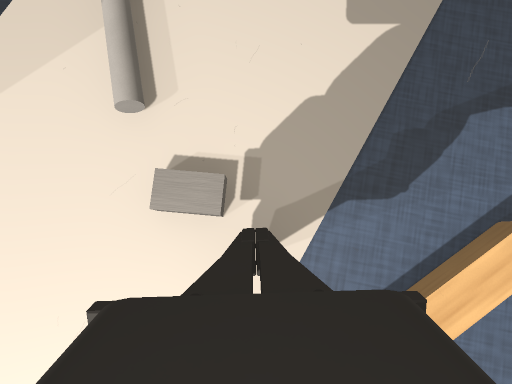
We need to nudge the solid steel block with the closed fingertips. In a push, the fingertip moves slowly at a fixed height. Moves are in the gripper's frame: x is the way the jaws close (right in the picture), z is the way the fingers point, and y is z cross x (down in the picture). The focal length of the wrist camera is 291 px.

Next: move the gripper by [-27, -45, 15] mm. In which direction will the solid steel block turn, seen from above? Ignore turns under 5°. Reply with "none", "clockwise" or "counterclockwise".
counterclockwise

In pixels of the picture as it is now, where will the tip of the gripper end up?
[206, 163]

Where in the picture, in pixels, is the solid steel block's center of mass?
[190, 193]
